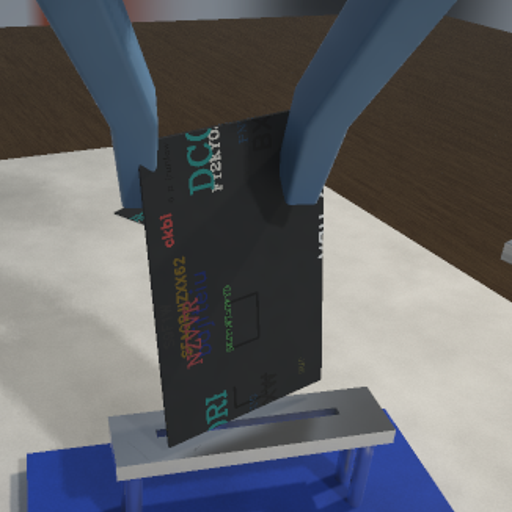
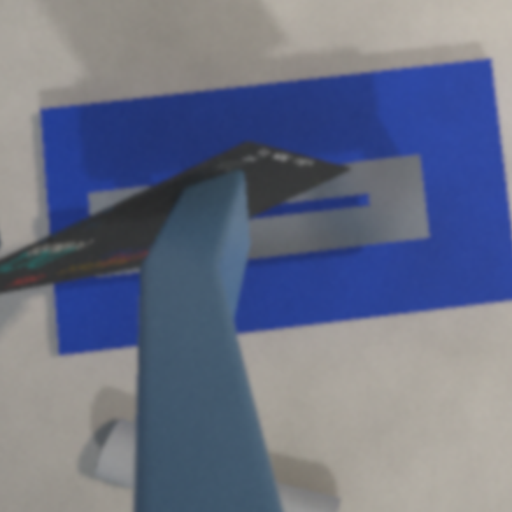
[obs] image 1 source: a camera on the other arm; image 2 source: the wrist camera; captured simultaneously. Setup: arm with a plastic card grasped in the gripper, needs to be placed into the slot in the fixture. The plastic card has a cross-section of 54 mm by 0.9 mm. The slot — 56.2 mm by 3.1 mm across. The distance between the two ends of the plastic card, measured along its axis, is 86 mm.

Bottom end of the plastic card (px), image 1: (249, 411)
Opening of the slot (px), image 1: (250, 421)
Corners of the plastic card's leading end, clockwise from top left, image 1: (172, 445), (316, 380), (317, 381), (173, 446)
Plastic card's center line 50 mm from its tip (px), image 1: (242, 256)
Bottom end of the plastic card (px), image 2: (250, 216)
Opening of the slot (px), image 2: (256, 212)
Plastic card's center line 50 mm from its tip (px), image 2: (172, 220)
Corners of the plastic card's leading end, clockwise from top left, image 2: (154, 260), (344, 169), (345, 172), (156, 263)
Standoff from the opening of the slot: 4.5 mm
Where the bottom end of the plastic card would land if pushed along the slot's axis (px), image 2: (253, 214)
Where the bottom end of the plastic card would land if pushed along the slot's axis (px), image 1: (248, 423)

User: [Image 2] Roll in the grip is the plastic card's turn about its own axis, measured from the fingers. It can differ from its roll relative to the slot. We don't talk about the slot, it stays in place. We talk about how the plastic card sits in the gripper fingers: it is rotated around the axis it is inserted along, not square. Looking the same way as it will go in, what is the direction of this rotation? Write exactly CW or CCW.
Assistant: CCW

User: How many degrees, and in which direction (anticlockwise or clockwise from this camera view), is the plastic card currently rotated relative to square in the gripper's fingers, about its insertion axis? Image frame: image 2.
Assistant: 25°, anticlockwise

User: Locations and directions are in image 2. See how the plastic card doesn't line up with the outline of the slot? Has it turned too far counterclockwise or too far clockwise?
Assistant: counterclockwise

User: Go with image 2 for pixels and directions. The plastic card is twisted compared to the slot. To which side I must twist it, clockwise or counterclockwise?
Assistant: Clockwise

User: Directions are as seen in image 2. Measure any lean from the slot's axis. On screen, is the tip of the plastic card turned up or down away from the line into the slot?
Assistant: down

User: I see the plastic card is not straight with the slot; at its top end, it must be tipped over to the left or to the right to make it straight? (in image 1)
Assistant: It must be tipped to the right.

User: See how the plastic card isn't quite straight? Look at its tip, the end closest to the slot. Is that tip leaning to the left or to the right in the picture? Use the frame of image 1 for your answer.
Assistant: Right
